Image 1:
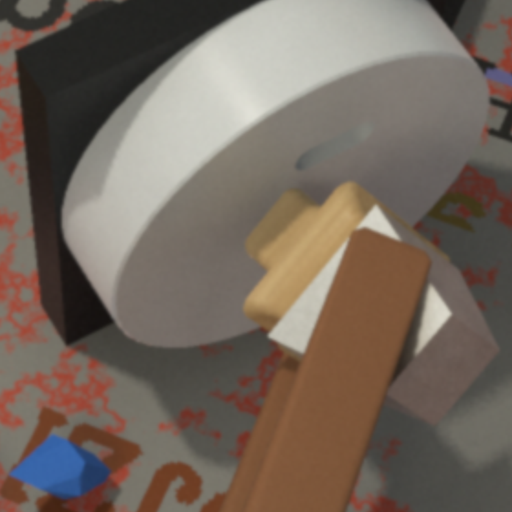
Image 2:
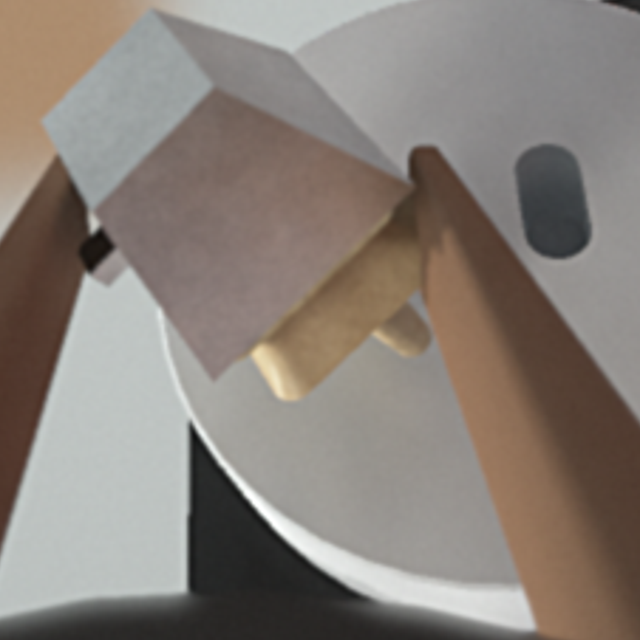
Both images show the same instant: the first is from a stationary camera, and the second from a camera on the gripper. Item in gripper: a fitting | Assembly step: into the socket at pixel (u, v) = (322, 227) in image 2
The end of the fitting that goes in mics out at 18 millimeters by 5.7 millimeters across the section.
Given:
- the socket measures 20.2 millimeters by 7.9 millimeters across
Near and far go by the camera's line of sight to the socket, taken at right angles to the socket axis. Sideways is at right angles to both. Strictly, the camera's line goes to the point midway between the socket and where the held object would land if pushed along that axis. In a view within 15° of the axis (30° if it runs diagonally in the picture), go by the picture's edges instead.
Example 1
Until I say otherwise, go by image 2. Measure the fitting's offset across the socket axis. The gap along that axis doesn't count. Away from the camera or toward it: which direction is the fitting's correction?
Away from the camera.
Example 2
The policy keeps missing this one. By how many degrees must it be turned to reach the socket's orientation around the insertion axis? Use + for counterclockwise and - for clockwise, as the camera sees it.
-31°
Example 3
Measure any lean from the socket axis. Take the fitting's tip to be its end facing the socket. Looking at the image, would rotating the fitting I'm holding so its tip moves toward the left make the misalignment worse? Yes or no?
No
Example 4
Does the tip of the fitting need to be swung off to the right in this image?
No.
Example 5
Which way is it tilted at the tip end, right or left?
right
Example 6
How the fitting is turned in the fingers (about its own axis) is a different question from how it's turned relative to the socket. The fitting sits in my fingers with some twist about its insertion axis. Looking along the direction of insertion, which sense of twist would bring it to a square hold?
Clockwise
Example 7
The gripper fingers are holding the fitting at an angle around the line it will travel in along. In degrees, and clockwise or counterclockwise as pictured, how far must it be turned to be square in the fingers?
30 degrees, clockwise
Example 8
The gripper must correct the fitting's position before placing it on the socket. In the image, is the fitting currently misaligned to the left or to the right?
To the right
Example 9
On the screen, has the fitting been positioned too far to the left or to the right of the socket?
It has been positioned too far to the right.
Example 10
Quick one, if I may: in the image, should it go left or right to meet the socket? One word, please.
left
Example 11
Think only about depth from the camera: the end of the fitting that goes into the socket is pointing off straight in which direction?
Toward the camera
